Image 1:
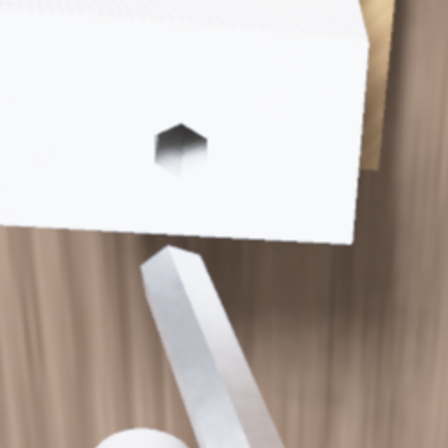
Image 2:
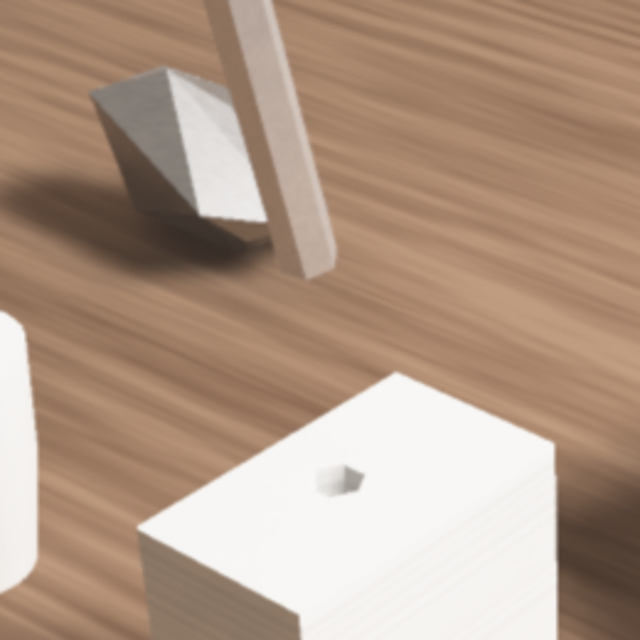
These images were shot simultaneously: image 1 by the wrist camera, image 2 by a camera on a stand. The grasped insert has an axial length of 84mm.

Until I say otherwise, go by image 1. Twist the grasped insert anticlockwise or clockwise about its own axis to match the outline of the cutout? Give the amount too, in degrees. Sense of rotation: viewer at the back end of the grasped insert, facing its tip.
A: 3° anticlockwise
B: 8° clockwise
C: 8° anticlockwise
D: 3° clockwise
B

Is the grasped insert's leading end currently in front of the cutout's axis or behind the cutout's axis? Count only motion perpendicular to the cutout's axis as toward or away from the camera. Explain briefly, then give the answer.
Image 1: tip at [172, 275], cutout at [181, 150]
Image 2: tip at [309, 260], cutout at [336, 480]
Let g be the gap along the axis, d the offset away from image 1's camera, and s the offset to the right in image 1
s ≈ 0.4 mm
In image 1 it looks 14.6 mm out along the axis: 0.39 g + 0.92 d = 14.6
In image 2 it looks 28.7 mm out along the axis: 0.83 g + 0.44 d - 0.35 s = 28.7
Solving: g = 34.0 mm, d = 1.5 mm
Answer: behind

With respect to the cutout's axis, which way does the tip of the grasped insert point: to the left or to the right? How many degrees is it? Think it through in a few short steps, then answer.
Tip at [172, 275]
30 mm back along its center line: [226, 410]
If it were straight, that would be at [160, 415]
The difference has a component of 65.4 px to the right
At about 10.17 px/mm, that's 65.4 / 10.17 = 6.4 mm
Its back end leans asin(6.4 / 30) = 12° that way, so its tip points to the left
Answer: left, 12°
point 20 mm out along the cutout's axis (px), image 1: [175, 212]
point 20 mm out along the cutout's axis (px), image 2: [326, 356]
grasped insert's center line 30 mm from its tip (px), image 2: [256, 68]
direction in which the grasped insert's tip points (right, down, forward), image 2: [0.08, 0.70, 0.71]
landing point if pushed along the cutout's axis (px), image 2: [326, 477]
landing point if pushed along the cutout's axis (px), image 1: [183, 162]

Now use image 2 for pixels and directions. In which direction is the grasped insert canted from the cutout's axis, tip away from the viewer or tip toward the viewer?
away

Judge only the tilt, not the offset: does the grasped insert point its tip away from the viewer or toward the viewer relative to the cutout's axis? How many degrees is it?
away, 9°
